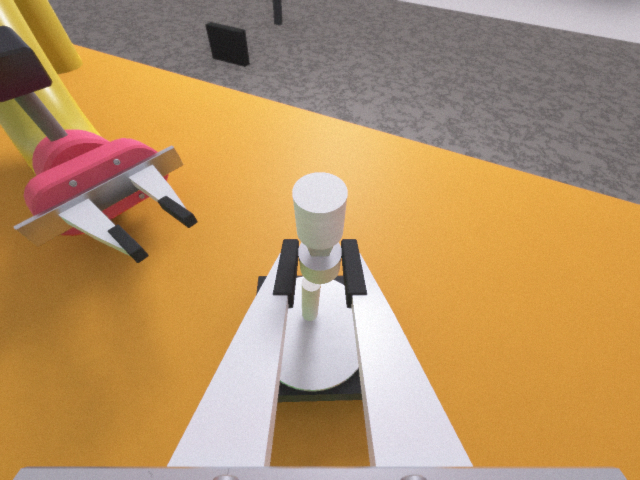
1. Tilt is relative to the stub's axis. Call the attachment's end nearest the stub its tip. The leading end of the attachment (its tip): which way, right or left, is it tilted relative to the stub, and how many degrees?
Right, 3°
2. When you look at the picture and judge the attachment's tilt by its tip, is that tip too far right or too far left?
The tip is too far right.
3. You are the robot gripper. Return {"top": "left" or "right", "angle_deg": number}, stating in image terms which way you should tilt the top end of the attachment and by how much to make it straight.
{"top": "right", "angle_deg": 3}
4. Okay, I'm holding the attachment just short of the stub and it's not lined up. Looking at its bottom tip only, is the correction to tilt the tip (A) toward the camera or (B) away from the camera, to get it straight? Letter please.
A
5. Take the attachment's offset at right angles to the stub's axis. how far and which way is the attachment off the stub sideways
4 mm right
